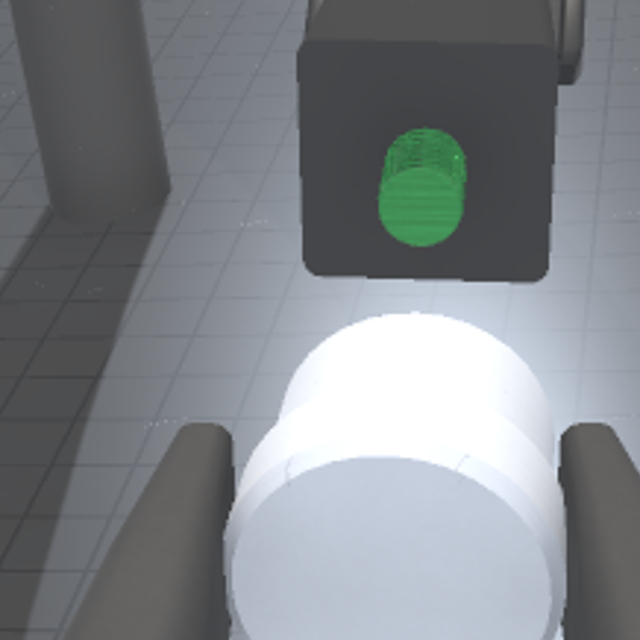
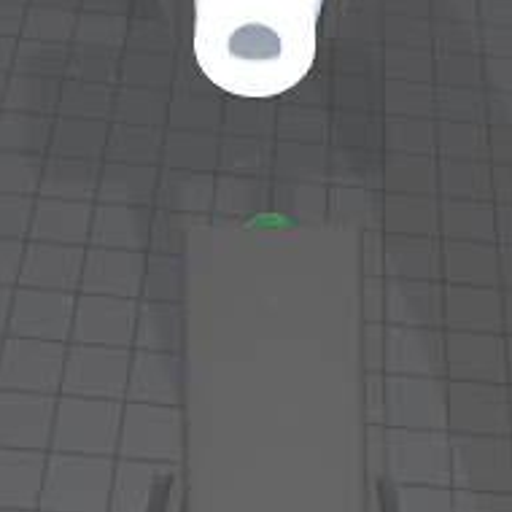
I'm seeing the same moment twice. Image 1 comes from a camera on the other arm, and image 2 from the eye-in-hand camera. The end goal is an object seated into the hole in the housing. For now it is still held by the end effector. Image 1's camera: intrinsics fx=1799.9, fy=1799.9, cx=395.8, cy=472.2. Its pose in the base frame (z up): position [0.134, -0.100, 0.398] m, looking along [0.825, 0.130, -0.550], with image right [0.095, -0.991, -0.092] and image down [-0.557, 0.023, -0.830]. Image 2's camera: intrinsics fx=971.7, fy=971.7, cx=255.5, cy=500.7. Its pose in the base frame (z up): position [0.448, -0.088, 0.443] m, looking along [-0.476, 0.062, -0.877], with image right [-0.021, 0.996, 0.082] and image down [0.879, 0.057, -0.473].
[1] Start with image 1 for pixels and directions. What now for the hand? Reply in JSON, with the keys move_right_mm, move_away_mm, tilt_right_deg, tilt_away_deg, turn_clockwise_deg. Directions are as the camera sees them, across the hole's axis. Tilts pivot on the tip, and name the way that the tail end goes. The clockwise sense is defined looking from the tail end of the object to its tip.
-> {"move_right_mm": 3.9, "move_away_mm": -0.7, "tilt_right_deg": 2, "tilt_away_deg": 0, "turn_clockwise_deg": 0}
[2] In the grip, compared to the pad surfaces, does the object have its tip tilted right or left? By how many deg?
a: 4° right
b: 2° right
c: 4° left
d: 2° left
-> b
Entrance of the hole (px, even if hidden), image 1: [416, 435]
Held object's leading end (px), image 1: [420, 208]
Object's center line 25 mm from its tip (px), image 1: [431, 126]
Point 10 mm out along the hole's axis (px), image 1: [425, 381]
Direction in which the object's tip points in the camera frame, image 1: [-0.07, 0.54, -0.84]
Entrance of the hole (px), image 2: [254, 47]
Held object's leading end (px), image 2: [270, 231]
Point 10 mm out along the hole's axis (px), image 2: [253, 80]
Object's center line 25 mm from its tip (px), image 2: [271, 342]
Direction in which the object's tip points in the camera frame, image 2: [-0.01, -0.89, 0.45]
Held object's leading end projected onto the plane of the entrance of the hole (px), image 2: [273, 47]
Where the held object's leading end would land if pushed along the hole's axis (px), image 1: [373, 434]
